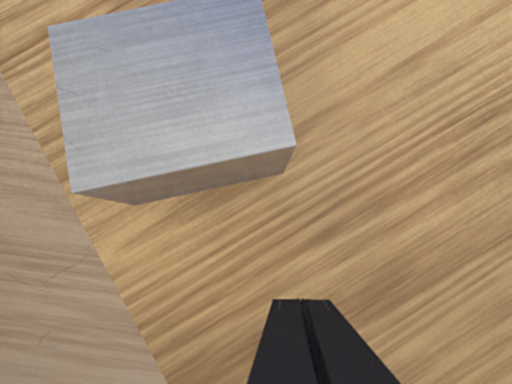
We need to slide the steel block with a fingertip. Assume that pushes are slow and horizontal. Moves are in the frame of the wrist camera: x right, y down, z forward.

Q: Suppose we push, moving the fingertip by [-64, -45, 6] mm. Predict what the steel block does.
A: It slides, and turns clockwise by about 15° (seen from above).
